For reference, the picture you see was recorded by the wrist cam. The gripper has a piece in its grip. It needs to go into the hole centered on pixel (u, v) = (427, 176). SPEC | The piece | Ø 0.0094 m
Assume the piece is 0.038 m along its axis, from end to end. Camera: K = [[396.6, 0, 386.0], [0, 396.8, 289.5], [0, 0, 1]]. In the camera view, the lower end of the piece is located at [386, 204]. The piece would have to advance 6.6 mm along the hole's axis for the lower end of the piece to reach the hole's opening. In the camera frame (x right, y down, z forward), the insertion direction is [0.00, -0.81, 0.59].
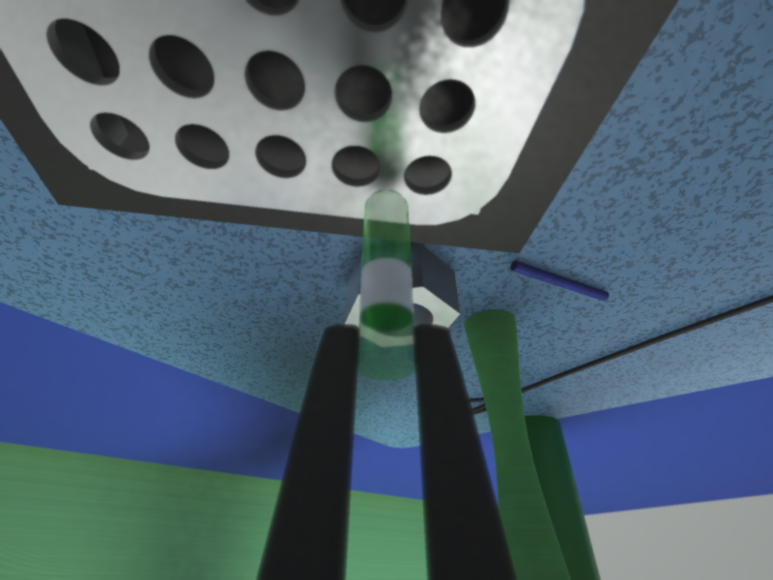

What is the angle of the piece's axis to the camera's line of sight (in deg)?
42°
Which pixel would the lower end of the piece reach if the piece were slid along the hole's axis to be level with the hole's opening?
[386, 185]
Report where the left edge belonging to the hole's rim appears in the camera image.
[403, 177]
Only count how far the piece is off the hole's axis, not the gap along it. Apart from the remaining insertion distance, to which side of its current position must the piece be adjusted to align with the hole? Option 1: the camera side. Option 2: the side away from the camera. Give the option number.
1
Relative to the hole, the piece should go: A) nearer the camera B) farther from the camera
A
